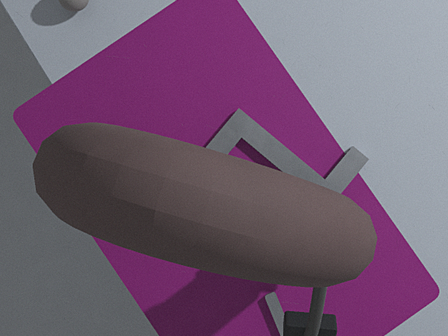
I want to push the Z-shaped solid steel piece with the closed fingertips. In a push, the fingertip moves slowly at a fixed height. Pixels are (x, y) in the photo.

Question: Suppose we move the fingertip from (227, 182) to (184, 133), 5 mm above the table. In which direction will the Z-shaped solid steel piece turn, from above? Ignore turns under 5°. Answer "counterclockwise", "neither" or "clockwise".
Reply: clockwise
